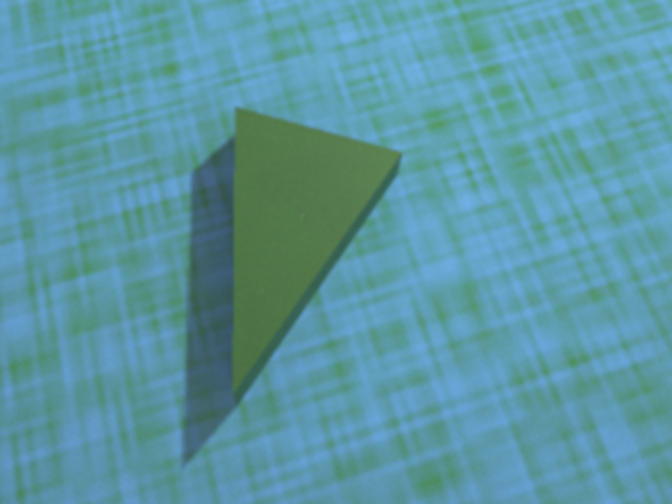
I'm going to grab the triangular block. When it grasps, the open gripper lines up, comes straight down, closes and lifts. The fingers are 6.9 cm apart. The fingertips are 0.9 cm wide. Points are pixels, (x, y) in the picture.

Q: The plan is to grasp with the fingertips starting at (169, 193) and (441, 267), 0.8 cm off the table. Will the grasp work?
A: Yes
